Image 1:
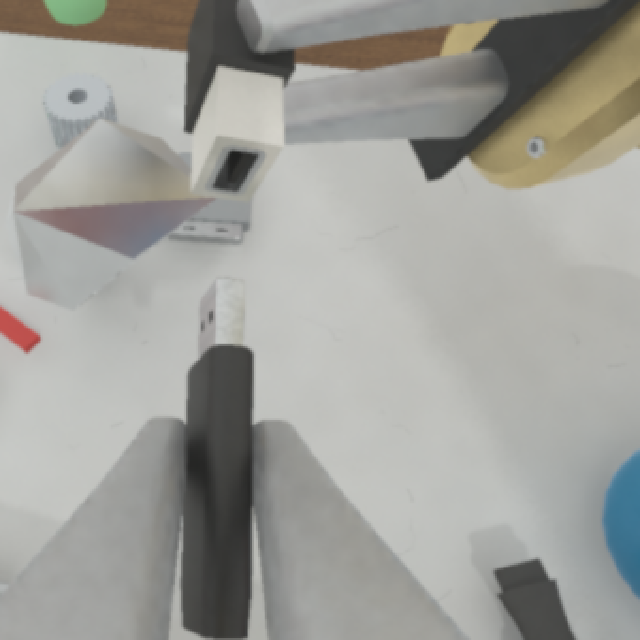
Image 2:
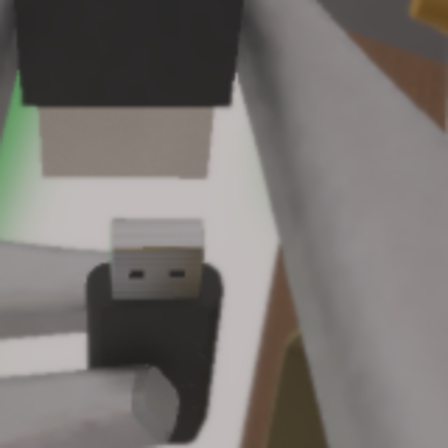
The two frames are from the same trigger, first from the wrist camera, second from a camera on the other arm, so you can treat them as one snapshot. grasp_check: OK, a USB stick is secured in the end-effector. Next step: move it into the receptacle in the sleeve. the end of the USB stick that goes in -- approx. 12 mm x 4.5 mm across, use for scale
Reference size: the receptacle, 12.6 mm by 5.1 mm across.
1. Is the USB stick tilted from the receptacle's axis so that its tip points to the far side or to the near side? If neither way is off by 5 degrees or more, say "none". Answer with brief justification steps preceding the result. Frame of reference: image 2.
Tip at (157, 232)
30 mm back along its center line: (151, 352)
If it were straight, that would be at (151, 352)
The difference has a component of 0.0 px to the far side
At about 6.87 px/mm, that's 0.0 / 6.87 = 0.0 mm
Its rear end leans asin(0.0 / 30) = 0° that way
=> none

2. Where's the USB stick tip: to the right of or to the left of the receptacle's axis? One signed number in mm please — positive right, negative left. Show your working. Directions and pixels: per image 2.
Tip at (157, 232), receptacle at (125, 137)
Gap along the axis ≈ 20.2 mm
Pushed straight in, it lands at (163, 132)
Its miss has a component of 37.9 px right
Scale that way ≈ 8.54 px/mm
Offset = 37.9 / 8.54 = 4.4 mm
=> 4.4

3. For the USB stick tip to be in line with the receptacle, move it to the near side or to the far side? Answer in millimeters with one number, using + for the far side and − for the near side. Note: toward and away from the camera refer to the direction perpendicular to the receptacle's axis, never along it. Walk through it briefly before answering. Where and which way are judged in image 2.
Image 2: tip at (157, 232), receptacle at (125, 137)
Image 1: tip at (220, 290), receptacle at (234, 171)
Let g be the gap along the axis, d the offset away from image 2's camera, and s the offset to the right in image 2
s ≈ 4.4 mm
In image 2 it looks 11.7 mm out along the axis: 0.61 g - 0.79 d + 0.02 s = 11.7
In image 1 it looks 19.3 mm out along the axis: 0.85 g - 0.12 d + 0.51 s = 19.3
Solving: g = 20.2 mm, d = 0.9 mm
=> -0.9

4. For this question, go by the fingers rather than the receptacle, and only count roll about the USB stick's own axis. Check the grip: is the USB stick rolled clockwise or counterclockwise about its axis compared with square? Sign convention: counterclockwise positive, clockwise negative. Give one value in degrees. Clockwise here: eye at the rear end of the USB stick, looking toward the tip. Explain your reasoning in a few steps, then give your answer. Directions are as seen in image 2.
Across its tip, its midline runs from (111, 233) to (204, 232)
Square in the fingers, that would run from (112, 222) to (203, 243)
So it's rolled about 15° clockwise
=> -15

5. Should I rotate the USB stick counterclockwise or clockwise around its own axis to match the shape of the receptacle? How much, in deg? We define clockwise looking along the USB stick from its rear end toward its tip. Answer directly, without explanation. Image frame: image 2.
counterclockwise, 1 degree

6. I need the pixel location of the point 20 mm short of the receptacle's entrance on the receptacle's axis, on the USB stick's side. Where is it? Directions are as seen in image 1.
(232, 280)

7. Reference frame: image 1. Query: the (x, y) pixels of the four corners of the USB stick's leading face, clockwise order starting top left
(217, 275), (244, 279), (223, 304), (198, 301)

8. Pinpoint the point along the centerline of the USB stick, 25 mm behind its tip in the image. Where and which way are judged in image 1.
(217, 440)

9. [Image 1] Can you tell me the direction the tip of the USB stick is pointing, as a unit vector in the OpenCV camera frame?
[0.03, -0.95, 0.30]

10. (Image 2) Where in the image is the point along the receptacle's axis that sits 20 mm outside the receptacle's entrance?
(123, 237)

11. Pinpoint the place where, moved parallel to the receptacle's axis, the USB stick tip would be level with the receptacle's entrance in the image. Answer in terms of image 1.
(222, 184)
